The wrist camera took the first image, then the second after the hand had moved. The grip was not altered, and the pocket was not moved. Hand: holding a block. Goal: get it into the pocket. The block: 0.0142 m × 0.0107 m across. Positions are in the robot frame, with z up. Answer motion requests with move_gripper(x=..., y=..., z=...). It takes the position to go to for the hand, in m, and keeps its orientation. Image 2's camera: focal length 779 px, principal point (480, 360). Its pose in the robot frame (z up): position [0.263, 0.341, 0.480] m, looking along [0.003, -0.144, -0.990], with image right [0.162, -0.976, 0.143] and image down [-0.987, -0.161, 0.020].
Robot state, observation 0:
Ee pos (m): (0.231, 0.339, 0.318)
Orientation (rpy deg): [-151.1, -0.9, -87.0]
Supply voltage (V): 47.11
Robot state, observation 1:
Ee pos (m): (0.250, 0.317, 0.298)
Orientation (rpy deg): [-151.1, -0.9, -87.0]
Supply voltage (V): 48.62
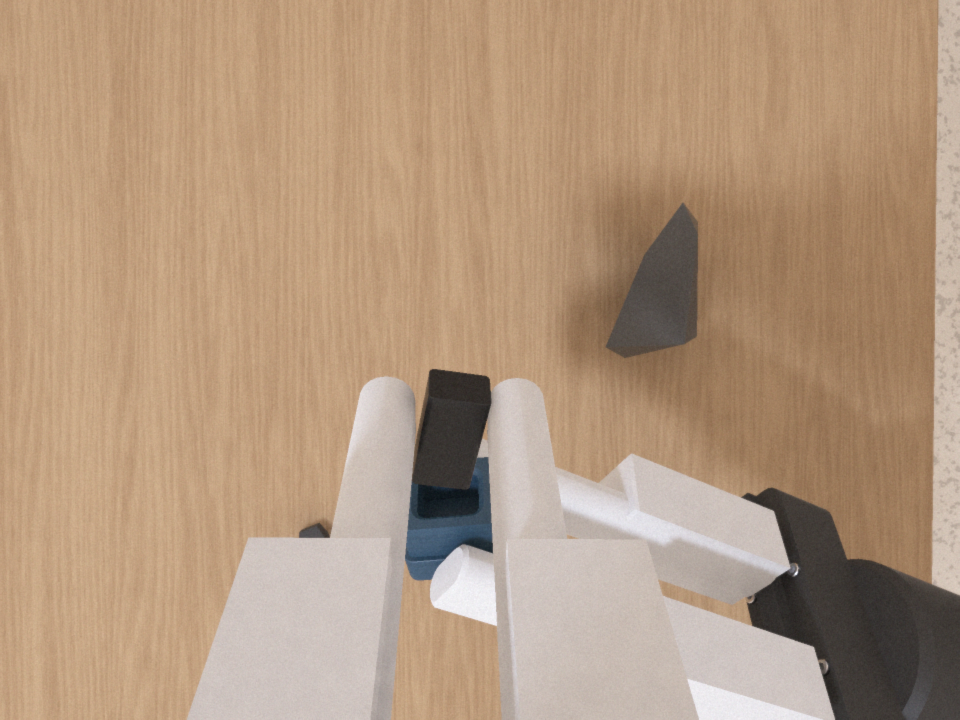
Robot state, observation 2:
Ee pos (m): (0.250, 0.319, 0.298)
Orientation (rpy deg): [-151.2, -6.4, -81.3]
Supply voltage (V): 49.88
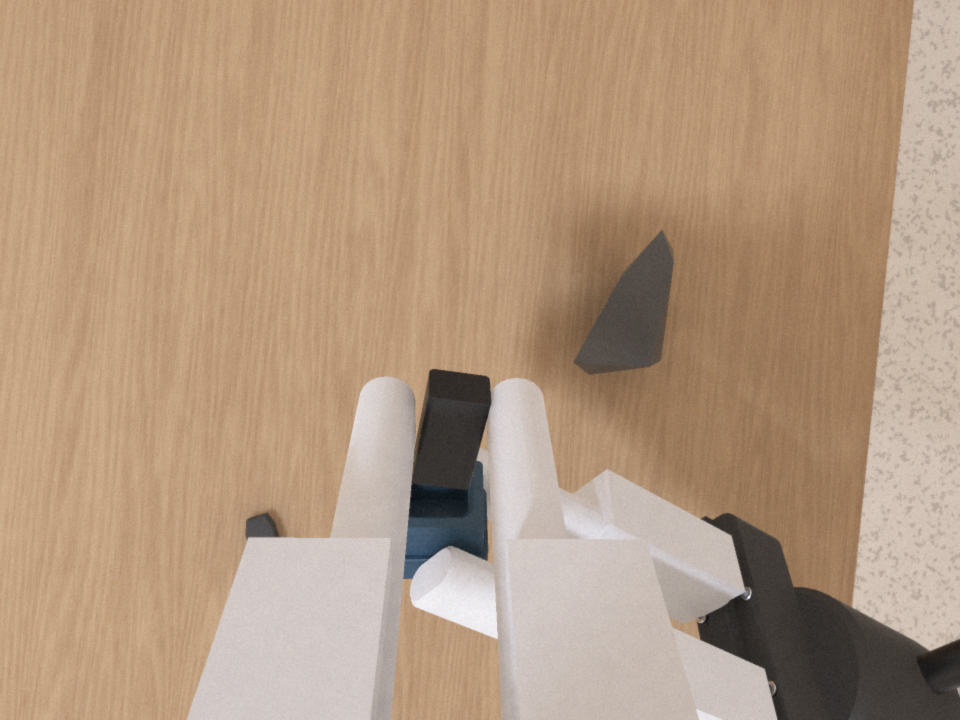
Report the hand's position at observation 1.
(0.250, 0.317, 0.298)

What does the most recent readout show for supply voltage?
49.88 V

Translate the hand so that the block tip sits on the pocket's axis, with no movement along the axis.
move_gripper(x=0.255, y=0.320, z=0.292)
